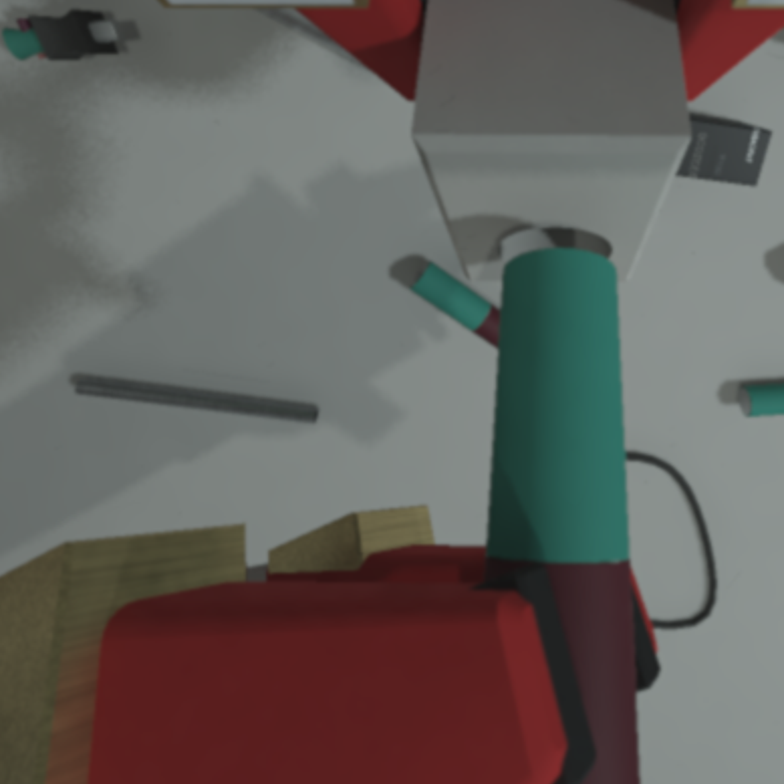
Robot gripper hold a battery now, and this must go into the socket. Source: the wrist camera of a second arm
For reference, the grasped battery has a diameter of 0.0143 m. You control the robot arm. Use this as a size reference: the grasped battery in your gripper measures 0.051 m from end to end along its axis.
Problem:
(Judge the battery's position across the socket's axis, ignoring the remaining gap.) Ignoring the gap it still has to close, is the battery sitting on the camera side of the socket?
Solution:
Yes

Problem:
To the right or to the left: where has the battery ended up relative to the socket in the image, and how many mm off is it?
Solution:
To the right, 1 mm

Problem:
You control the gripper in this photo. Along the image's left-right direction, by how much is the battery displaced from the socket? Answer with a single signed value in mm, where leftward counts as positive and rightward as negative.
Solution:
-1 mm

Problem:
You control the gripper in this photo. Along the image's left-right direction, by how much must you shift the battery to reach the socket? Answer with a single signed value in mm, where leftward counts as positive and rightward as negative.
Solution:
+1 mm

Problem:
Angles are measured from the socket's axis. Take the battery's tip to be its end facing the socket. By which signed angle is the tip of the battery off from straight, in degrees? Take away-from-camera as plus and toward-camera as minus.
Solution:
+3°

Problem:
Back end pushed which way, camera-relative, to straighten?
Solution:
Away from the camera.

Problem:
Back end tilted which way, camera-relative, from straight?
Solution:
Toward the camera.
